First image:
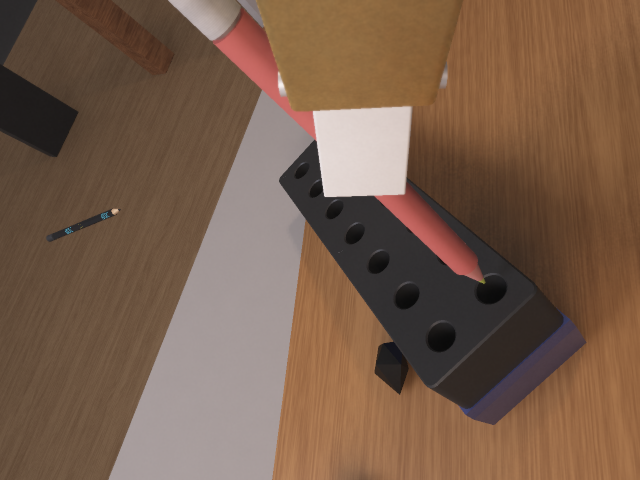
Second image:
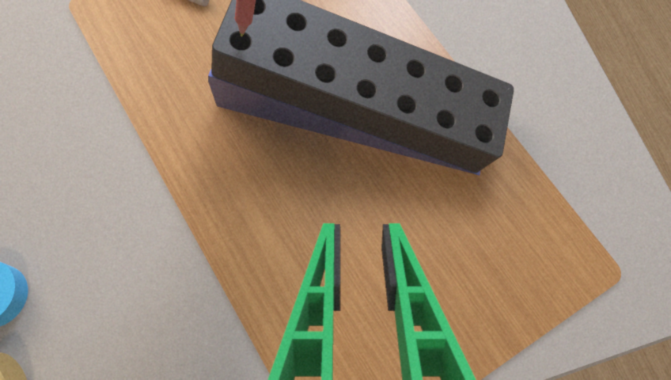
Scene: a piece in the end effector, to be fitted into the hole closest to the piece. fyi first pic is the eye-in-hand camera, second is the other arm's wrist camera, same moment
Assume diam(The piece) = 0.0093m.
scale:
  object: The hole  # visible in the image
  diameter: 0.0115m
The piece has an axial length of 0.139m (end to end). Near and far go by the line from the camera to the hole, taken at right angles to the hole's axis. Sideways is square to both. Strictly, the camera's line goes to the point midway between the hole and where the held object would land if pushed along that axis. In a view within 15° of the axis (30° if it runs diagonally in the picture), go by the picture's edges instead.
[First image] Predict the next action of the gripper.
It's lined up and straight, so slide it straight in.

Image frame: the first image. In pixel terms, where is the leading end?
(484, 282)

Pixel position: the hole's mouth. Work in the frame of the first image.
(490, 288)

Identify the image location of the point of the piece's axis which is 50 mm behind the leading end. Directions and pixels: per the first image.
(413, 211)

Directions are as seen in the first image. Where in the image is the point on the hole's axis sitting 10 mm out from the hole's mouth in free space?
(478, 276)

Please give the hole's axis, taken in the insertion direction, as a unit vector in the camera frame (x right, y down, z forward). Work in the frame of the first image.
[0.63, 0.47, 0.62]

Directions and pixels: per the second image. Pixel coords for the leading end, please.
(241, 35)

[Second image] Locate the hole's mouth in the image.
(240, 40)

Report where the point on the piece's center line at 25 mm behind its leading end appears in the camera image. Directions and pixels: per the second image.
(244, 7)

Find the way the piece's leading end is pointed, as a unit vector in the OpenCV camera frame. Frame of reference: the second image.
[-0.24, 0.28, 0.93]

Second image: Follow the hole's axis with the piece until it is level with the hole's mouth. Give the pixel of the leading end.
(241, 40)

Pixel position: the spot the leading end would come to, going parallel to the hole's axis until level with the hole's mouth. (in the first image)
(490, 288)
